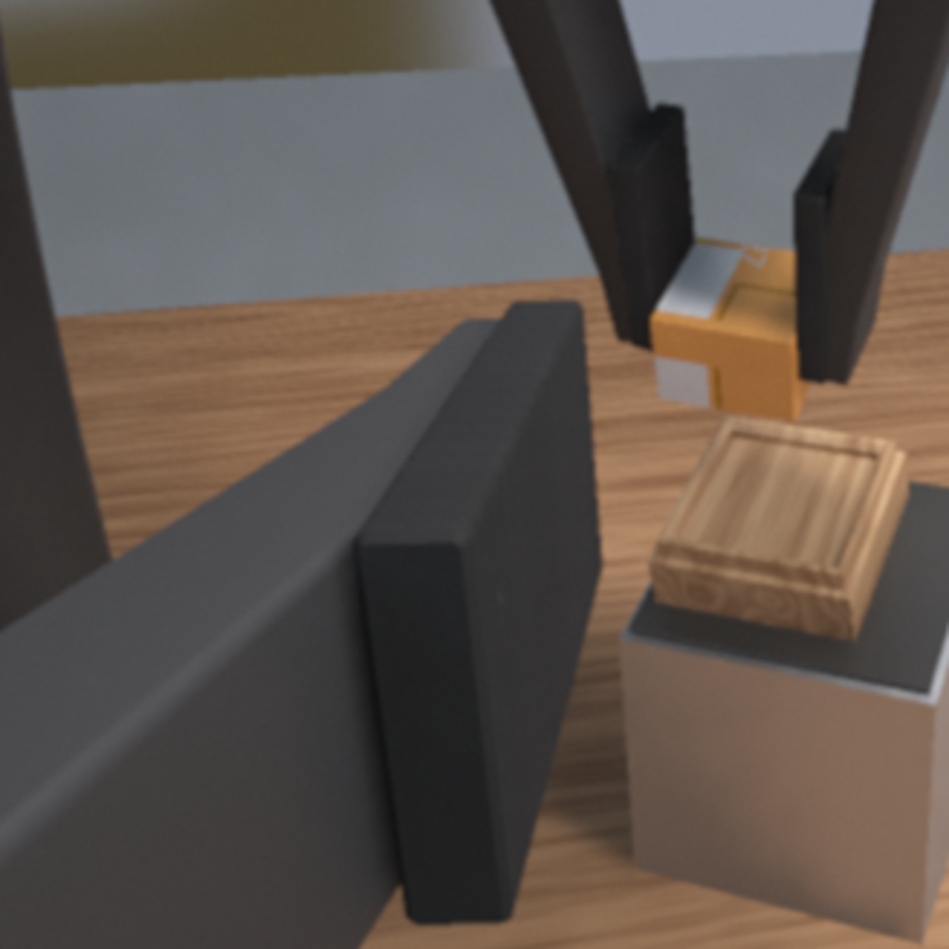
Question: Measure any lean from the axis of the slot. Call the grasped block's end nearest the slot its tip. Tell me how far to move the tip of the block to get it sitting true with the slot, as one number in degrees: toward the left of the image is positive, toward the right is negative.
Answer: -3°
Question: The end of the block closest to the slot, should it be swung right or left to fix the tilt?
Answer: It should be swung right.
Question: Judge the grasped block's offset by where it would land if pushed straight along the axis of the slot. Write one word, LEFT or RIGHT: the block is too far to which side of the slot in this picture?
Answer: LEFT
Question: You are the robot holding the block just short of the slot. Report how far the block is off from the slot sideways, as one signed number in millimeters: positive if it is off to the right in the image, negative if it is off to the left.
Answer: -3.2 mm
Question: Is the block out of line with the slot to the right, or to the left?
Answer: left
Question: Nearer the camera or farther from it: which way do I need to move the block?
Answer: Nearer the camera.
